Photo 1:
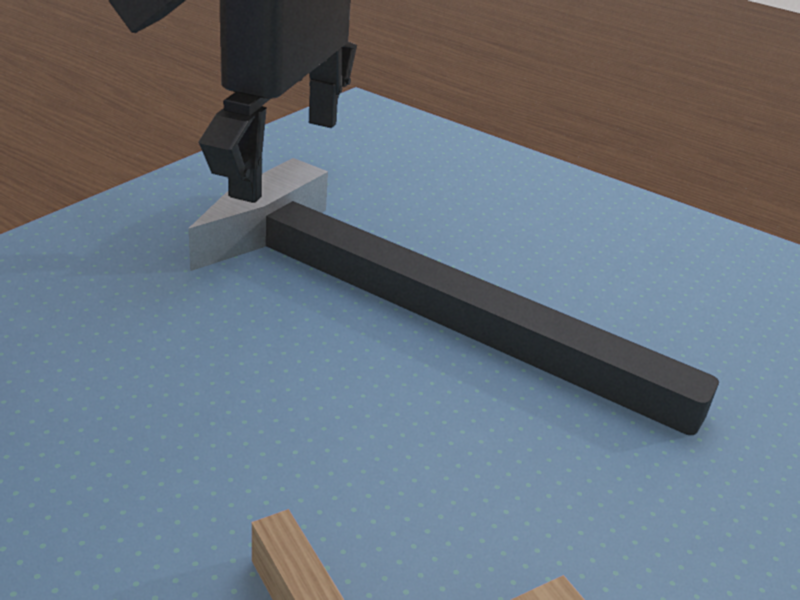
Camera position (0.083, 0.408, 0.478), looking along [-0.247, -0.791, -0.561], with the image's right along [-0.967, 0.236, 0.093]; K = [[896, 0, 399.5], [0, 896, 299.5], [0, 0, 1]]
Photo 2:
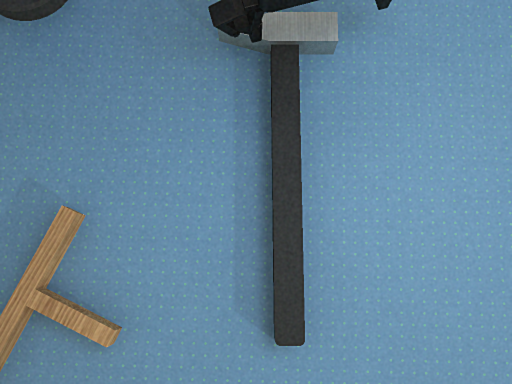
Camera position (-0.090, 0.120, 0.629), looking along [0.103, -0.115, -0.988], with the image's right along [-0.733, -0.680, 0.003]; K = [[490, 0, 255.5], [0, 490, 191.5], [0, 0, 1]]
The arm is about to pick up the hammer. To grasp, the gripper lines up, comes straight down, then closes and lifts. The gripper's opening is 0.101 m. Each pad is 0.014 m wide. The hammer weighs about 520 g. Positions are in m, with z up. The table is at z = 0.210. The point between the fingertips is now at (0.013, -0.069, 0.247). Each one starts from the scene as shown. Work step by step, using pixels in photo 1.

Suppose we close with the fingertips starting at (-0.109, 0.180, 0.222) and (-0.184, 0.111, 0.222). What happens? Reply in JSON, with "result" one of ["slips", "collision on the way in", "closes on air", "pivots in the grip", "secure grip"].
Open fingertips: (662, 469) and (732, 354)
Their height above the table: 0.012 m
Way in: clear.
The fingers overlap it by 0.008 m from their tips.
Width at the pads: 0.023 m
Once gripped, the pads press on it head-on.
Weight: about 520 g
Center of mass: (291, 220), 0.242 m horizontally from the middle of where it's gripped
That's more twist than the pads can resist.
Answer: {"result": "pivots in the grip"}

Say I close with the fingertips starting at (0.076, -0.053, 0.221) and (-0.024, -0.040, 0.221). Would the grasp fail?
Open fingertips: (179, 212) and (356, 217)
Their height above the table: 0.011 m
Way in: clear.
The fingers overlap it by 0.015 m from their tips.
Width at the pads: 0.050 m
Once gripped, the pads press on it about 35° from head-on.
Weight: about 520 g
Center of mass: (291, 220), 0.015 m horizontally from the middle of where it's gripped
The pads can hold that.
Answer: No.

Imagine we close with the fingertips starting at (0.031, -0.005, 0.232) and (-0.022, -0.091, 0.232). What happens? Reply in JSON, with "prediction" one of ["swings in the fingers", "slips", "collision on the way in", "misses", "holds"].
Open fingertips: (268, 235) and (337, 161)
Their height above the table: 0.022 m
Way in: clear.
The fingers overlap it by 0.005 m from their tips.
They meet a corner or a slope.
That's too steep for friction to hold.
Answer: {"prediction": "slips"}

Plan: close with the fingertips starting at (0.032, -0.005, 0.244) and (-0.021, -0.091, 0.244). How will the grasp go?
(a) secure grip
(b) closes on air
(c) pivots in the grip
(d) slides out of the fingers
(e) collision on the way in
Open fingertips: (266, 216) and (336, 144)
Their height above the table: 0.034 m
Way in: clear.
Between the pads: nothing. They close 0.007 m short of it.
Answer: b

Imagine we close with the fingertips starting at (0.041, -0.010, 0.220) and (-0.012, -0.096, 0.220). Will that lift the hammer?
Open fingertips: (249, 251) and (320, 176)
Their height above the table: 0.010 m
Way in: clear.
The fingers overlap it by 0.017 m from their tips.
Width at the pads: 0.068 m
Once gripped, the pads press on it about 20° from head-on.
Weight: about 520 g
Center of mass: (291, 220), 0.013 m horizontally from the middle of where it's gripped
The pads can hold that.
Answer: Yes

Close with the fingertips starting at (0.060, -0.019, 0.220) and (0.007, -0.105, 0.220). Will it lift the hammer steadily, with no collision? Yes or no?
Open fingertips: (211, 243) and (287, 170)
Their height above the table: 0.010 m
Way in: a finger hits the hammer at (218, 219).
Answer: No

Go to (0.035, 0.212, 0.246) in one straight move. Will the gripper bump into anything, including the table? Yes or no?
Path of the gripper's tip: (287, 157) to (337, 531)
Height above the table: 0.037 m to 0.036 m
Nothing is in the way.
Answer: No

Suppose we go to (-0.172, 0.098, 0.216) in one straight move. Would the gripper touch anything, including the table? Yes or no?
Path of the gripper's tip: (287, 157) to (694, 349)
Height above the table: 0.037 m to 0.006 m
After 0.137 m, a finger hits the hammer at (486, 307).
Answer: Yes
